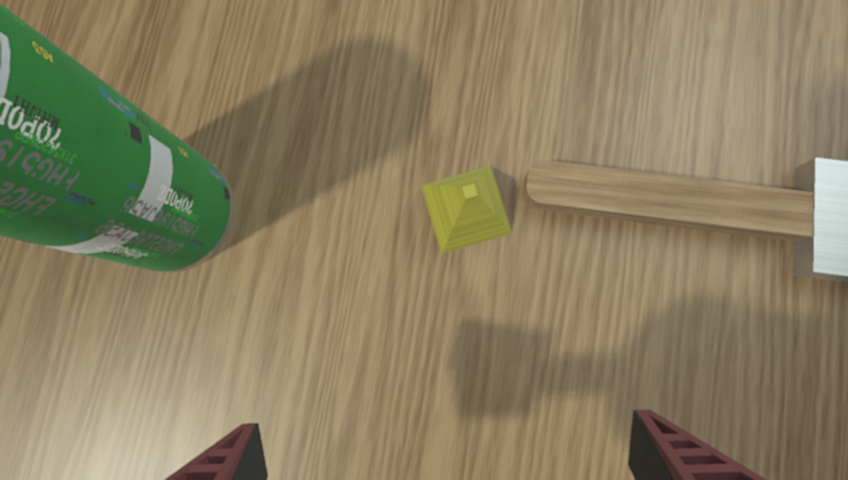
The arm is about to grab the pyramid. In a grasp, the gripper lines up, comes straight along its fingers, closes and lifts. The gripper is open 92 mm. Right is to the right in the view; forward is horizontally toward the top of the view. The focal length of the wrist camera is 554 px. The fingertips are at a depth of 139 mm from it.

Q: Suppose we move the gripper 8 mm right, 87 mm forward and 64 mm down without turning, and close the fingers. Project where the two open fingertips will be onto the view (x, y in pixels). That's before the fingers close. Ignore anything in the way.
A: (346, 184) and (581, 173)

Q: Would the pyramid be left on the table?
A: No

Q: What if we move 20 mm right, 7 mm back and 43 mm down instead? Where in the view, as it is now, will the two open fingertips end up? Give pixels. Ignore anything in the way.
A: (366, 445) and (650, 435)

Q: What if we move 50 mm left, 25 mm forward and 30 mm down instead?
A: (140, 345) and (430, 334)

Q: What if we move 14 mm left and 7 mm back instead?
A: (205, 477) and (573, 465)
